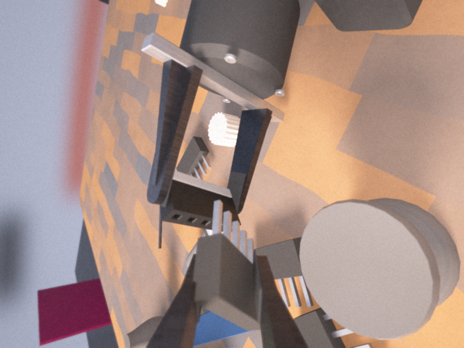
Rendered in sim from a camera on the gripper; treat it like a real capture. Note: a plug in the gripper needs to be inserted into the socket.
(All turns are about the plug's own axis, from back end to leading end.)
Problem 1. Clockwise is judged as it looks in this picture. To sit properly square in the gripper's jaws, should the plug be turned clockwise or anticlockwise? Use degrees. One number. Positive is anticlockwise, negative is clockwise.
-26
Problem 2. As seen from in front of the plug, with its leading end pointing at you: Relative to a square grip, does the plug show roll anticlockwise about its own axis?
no
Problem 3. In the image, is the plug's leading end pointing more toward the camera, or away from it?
away
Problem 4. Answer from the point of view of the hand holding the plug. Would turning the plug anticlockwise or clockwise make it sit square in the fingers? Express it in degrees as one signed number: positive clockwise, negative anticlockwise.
26
